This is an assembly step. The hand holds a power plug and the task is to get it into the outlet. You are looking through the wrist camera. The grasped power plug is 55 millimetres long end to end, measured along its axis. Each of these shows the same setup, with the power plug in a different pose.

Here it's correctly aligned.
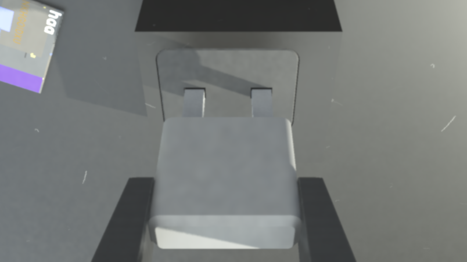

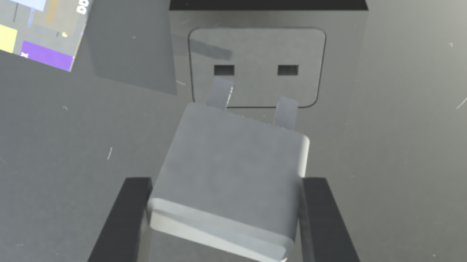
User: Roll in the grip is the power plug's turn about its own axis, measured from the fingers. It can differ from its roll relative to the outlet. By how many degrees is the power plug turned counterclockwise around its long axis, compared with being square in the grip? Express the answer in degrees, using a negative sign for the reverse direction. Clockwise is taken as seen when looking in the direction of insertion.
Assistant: -11.7

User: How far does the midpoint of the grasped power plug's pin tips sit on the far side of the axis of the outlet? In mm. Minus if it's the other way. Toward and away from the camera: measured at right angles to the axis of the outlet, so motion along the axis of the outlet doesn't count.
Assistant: -0.1

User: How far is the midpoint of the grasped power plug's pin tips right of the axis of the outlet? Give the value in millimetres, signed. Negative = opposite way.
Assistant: -0.3
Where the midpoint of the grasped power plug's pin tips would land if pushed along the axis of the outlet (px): (255, 70)

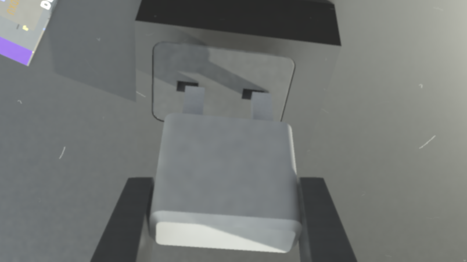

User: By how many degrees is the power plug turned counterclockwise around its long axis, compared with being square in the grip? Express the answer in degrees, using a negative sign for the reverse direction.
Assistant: -6.8

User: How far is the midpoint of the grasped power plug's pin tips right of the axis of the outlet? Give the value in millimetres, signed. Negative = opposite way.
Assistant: 2.7
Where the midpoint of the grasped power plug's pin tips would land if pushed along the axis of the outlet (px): (228, 91)

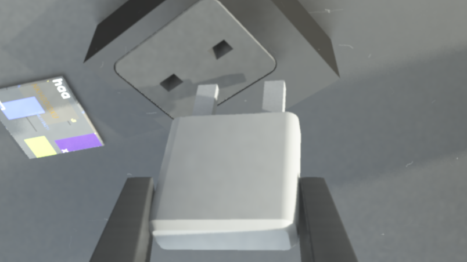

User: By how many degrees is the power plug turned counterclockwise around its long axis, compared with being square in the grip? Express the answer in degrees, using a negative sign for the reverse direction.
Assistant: 10.2

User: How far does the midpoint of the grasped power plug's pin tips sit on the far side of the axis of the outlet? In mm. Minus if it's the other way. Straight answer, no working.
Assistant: 2.0

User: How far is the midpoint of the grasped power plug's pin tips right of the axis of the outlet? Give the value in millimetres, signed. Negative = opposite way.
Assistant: 15.6
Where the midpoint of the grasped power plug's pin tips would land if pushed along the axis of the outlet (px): (241, 73)

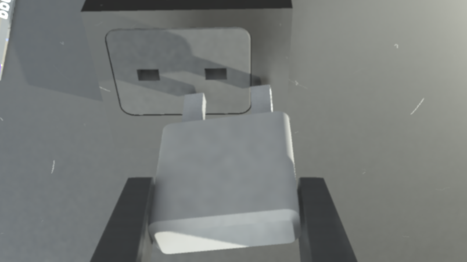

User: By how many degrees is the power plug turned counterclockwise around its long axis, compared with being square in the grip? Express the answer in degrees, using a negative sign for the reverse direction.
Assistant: 9.2

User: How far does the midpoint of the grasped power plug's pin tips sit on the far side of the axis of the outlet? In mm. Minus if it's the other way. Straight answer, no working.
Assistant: 5.1

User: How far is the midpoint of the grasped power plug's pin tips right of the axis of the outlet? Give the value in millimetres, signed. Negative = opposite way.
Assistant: 15.4
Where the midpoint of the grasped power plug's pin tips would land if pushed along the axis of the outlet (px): (228, 89)
